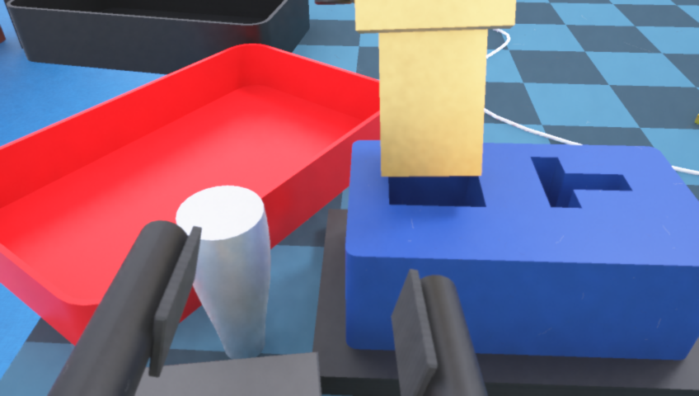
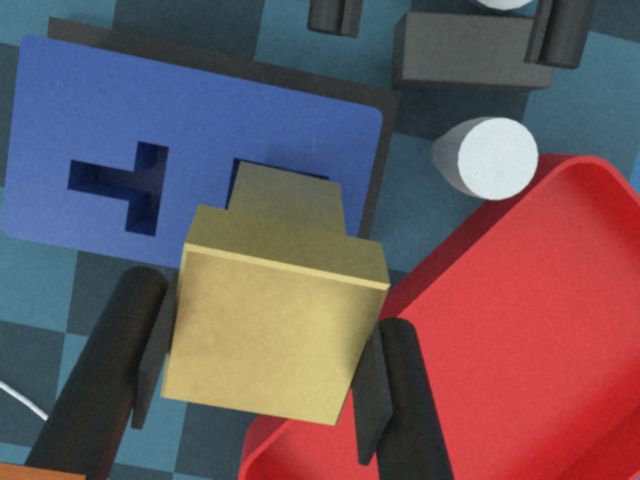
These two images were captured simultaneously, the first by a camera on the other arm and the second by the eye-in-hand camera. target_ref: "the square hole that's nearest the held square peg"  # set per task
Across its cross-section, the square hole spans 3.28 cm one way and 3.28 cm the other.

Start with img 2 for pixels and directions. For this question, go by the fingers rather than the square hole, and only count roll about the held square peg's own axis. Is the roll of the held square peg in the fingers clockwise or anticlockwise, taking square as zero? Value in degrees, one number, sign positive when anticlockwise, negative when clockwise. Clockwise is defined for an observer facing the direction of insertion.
0

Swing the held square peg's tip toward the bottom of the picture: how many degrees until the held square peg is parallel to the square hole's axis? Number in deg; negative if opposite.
19

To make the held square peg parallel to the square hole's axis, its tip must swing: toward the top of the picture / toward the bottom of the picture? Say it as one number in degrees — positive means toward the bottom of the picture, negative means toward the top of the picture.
19

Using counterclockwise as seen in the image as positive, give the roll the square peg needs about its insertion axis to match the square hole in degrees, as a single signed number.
2

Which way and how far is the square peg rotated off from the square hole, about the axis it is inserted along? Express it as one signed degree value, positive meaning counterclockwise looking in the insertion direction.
-2°

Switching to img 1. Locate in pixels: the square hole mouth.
[433, 177]

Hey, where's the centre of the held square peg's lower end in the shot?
[428, 163]

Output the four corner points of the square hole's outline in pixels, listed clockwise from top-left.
[387, 152], [473, 154], [486, 207], [389, 204]

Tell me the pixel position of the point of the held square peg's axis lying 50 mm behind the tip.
[429, 14]

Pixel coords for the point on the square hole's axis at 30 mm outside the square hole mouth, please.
[442, 103]

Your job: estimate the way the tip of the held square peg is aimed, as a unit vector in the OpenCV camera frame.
[0.03, 0.95, 0.31]

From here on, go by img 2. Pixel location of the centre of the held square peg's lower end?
[280, 216]

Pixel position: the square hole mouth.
[272, 214]

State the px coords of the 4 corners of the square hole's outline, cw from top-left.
[233, 157], [329, 176], [310, 268], [217, 251]

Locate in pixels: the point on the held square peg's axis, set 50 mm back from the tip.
[272, 306]

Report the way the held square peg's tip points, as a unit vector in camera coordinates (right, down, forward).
[-0.02, -0.50, 0.87]

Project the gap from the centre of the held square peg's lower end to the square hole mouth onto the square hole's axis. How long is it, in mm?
7 mm

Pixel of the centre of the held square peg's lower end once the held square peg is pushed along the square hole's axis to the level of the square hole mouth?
[280, 213]

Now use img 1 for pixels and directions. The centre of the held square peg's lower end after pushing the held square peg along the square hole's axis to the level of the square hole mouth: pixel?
[426, 179]

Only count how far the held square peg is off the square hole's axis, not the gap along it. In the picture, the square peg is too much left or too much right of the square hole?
Too much left

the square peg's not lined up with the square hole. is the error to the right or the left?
to the left

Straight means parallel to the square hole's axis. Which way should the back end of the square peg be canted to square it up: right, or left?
It should be canted right.

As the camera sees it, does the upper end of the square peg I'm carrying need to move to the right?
Yes
